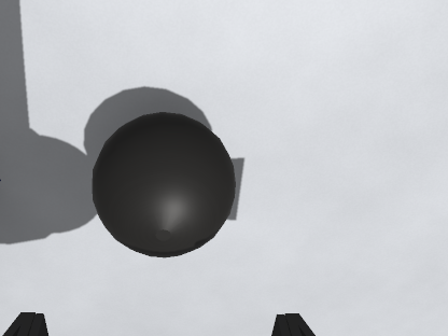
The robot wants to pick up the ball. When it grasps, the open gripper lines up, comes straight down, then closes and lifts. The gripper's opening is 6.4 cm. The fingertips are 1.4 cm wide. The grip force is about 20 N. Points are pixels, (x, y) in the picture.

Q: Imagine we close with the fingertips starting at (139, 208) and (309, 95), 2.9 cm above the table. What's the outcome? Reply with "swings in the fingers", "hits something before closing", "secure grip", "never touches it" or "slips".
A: hits something before closing
